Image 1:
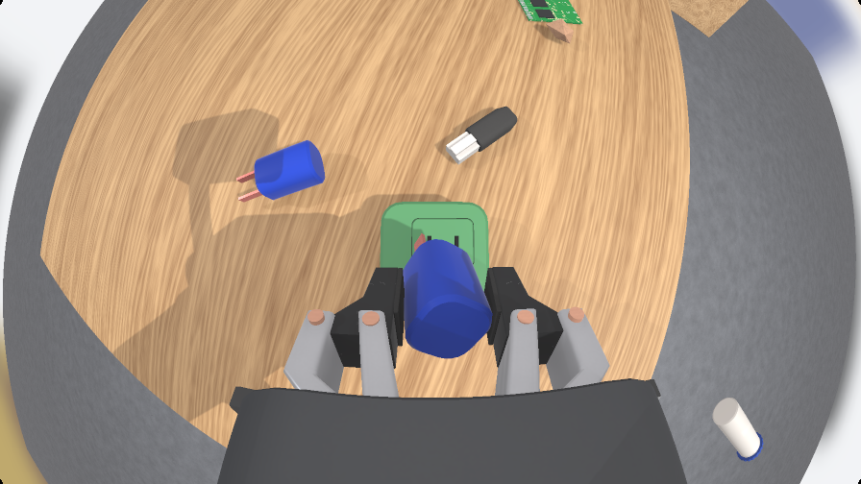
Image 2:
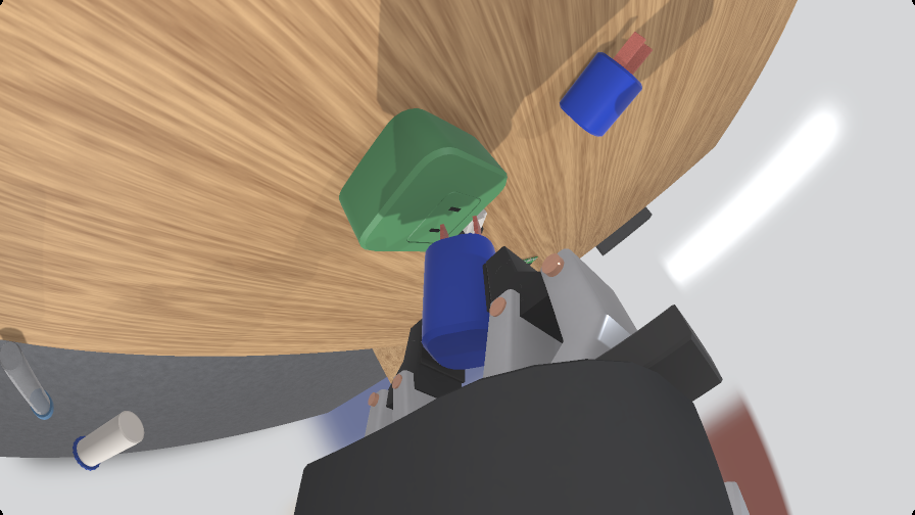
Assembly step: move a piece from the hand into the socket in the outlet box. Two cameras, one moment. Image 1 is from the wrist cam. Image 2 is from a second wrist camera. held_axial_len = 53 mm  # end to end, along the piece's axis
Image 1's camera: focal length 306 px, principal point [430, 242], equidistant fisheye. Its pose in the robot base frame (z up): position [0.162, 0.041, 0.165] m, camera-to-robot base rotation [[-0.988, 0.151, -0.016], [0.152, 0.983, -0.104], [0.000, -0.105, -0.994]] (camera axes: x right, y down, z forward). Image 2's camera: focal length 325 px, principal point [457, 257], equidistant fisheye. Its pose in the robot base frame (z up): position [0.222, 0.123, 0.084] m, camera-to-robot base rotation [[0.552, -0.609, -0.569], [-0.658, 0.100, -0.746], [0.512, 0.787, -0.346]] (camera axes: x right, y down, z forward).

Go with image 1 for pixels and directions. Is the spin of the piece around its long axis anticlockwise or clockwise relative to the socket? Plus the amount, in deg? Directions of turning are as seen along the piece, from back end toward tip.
clockwise, 30.5 deg

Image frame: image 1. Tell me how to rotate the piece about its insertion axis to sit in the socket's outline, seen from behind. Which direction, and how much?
Counterclockwise, 30.5 degrees

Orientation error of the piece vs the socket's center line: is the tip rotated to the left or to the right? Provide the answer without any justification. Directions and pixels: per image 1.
left

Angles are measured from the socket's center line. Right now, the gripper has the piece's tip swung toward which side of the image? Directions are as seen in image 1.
Left

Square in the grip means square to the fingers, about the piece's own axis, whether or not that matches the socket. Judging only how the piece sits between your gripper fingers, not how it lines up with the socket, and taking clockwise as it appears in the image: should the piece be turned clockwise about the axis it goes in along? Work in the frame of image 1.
No

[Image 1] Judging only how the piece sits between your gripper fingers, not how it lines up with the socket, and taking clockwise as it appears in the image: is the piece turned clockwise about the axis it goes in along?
Yes

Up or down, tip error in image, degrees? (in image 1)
Up 34.2°

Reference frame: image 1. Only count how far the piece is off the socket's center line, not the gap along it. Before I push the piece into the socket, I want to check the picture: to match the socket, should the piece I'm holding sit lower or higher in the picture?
higher
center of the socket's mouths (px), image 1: [442, 242]
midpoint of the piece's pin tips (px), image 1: [431, 245]
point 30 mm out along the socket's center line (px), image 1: [446, 234]
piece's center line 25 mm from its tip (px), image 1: [438, 278]
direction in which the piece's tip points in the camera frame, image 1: [-0.10, -0.47, 0.88]
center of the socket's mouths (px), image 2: [444, 220]
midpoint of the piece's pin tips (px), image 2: [460, 225]
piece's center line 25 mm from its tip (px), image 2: [463, 274]
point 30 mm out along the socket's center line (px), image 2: [485, 280]
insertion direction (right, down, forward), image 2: [-0.51, -0.79, 0.35]
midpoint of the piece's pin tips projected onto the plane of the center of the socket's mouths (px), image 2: [450, 210]
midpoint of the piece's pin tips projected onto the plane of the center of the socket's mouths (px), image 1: [431, 247]

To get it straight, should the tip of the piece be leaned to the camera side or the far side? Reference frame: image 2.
Lean it 29.4° to the camera side.

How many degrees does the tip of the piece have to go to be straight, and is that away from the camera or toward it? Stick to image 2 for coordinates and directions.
29.4°, toward the camera
